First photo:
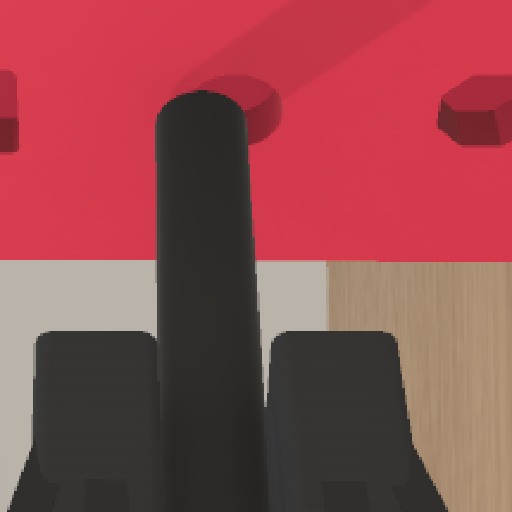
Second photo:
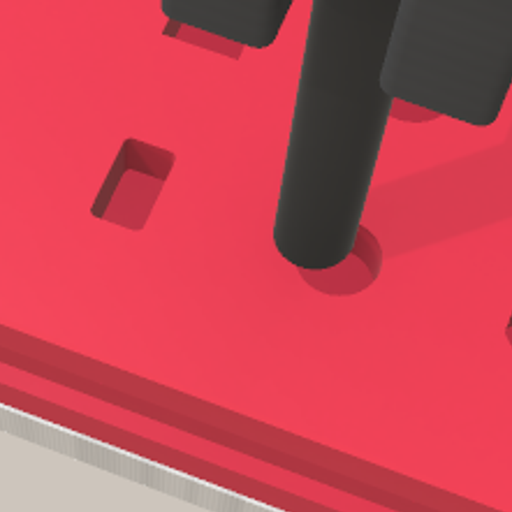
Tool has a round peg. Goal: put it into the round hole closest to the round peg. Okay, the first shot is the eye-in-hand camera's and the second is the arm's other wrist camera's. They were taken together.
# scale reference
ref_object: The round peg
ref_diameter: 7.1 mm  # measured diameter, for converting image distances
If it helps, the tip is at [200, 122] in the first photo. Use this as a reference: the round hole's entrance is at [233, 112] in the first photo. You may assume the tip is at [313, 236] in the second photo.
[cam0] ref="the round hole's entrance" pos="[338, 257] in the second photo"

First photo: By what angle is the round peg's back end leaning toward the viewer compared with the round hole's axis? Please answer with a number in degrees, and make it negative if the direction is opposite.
1
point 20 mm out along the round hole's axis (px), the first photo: [244, 300]
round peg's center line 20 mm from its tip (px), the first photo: [207, 311]
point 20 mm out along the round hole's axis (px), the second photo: [380, 95]
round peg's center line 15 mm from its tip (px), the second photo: [340, 115]
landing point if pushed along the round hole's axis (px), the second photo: [311, 245]
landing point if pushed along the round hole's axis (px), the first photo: [200, 110]
